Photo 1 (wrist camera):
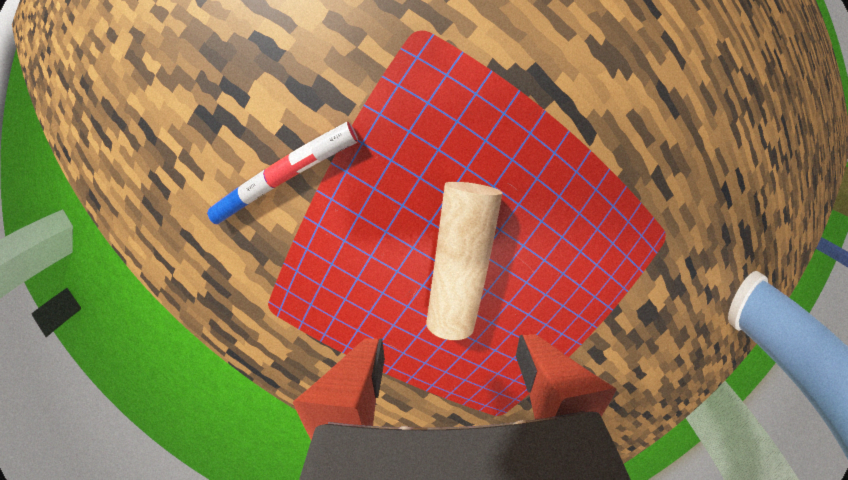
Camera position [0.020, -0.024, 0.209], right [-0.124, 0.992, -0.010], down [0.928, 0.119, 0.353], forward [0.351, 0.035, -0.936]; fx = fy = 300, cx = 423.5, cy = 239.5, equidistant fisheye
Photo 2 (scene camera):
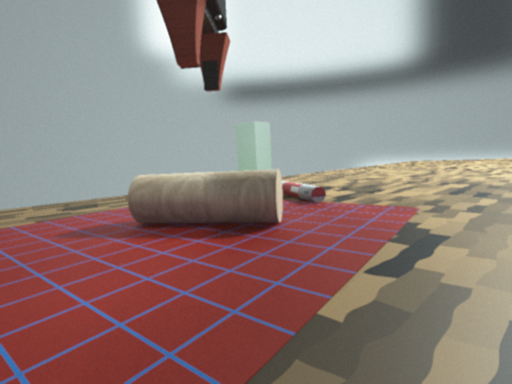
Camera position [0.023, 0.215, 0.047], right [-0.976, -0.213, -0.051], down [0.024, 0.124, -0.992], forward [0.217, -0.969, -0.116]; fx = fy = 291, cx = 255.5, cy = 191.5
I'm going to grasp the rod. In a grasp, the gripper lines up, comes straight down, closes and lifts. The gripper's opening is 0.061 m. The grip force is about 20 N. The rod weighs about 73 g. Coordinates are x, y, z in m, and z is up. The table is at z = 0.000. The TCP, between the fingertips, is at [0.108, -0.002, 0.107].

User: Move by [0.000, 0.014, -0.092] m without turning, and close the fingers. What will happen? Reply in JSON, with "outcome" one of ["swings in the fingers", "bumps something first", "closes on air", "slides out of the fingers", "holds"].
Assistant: {"outcome": "holds"}

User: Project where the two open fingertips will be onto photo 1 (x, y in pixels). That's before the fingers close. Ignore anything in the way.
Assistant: [419, 264] and [502, 263]
